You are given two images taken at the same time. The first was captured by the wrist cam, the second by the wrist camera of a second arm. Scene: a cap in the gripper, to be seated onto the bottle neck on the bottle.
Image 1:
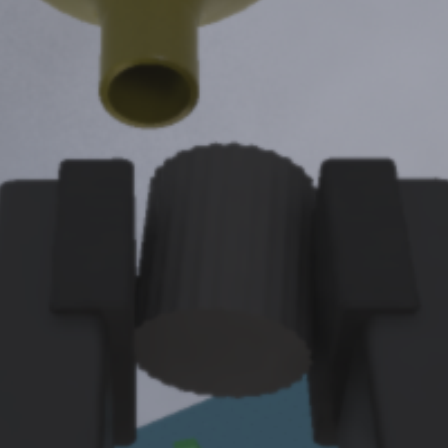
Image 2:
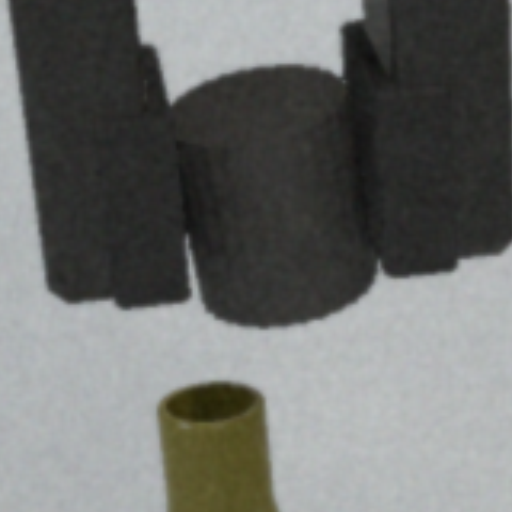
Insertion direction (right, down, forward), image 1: [0.00, -0.76, 0.65]

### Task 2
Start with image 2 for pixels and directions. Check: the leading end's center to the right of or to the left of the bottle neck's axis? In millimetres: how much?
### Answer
Right, 9.2 mm

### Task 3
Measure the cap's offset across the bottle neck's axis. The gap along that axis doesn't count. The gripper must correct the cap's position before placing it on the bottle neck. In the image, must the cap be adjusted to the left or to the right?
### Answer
To the left
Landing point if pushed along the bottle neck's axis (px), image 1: [228, 109]
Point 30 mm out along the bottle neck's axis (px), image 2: [182, 125]
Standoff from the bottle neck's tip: 13.3 mm
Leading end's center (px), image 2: [289, 283]
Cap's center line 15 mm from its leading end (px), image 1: [222, 314]

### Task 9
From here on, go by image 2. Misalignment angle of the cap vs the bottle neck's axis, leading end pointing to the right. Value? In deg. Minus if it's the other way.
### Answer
6

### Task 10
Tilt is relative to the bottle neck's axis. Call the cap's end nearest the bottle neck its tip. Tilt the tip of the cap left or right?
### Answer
Left
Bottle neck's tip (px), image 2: [210, 402]
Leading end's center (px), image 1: [233, 195]
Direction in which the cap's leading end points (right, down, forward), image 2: [0.17, 0.80, 0.58]

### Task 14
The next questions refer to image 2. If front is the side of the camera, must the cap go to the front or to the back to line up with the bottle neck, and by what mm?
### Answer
To the back, 1.9 mm.

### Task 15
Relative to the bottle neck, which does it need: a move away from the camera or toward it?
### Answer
away
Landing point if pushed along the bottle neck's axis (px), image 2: [299, 402]
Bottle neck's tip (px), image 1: [149, 94]

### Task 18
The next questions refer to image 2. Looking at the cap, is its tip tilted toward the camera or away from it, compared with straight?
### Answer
away

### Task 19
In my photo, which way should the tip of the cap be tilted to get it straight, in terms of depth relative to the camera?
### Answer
Toward the camera
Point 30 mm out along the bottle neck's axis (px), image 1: [148, 306]

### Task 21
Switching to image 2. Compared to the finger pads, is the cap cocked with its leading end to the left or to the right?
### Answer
Right
